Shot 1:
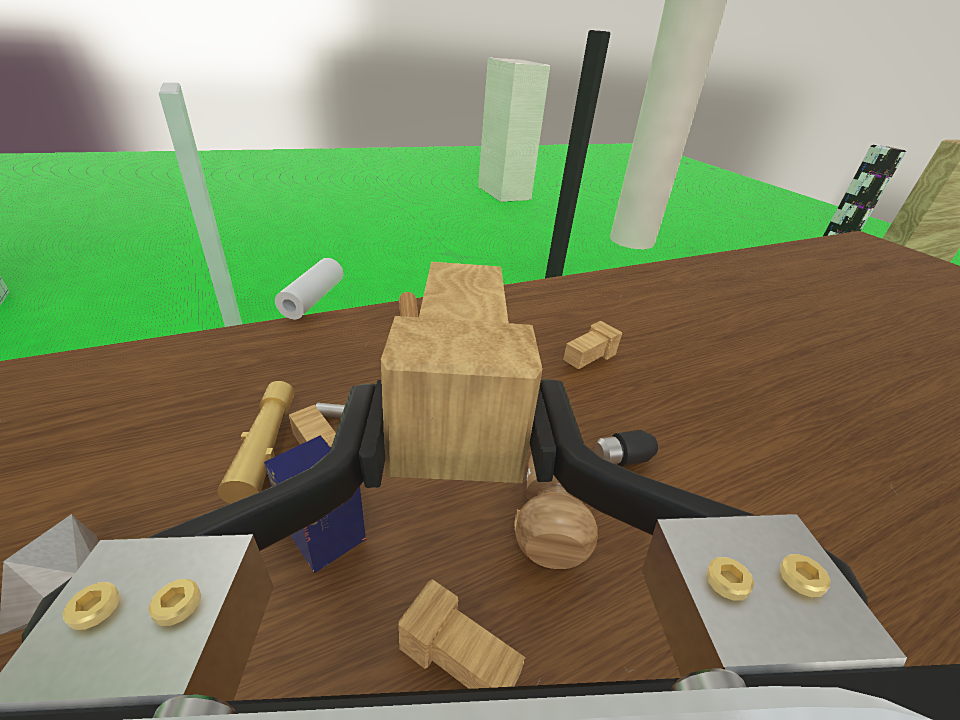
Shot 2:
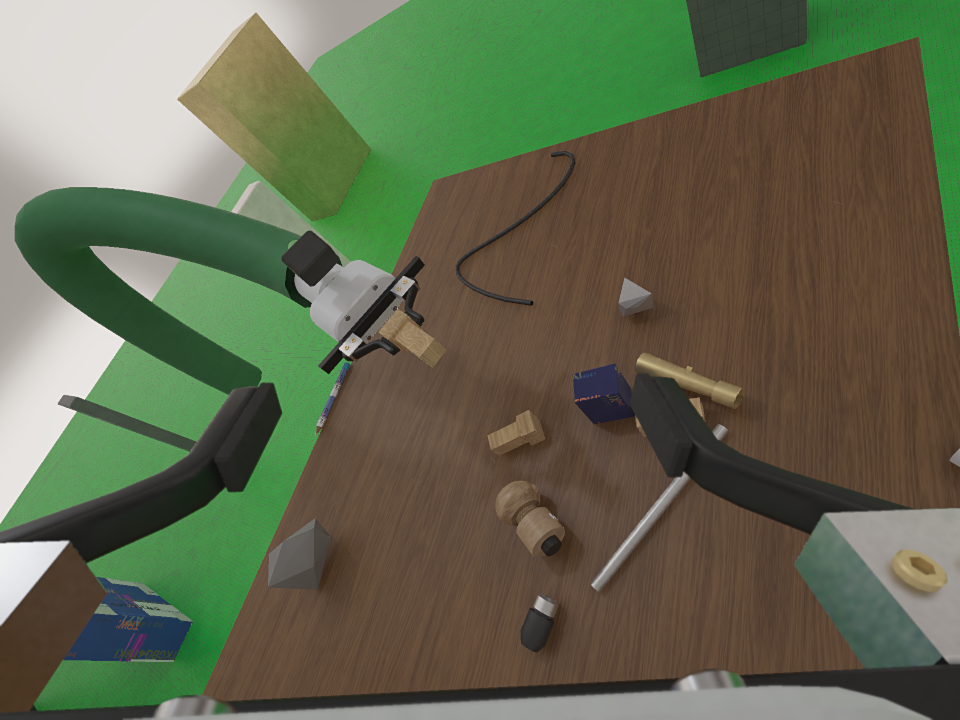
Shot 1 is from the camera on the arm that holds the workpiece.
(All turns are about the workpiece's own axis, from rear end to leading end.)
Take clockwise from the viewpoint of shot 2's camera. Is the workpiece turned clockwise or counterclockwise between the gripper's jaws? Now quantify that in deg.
4 degrees counterclockwise

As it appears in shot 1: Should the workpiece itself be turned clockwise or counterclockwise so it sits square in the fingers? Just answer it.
counterclockwise

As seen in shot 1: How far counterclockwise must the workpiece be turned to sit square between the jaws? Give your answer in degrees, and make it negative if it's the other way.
4
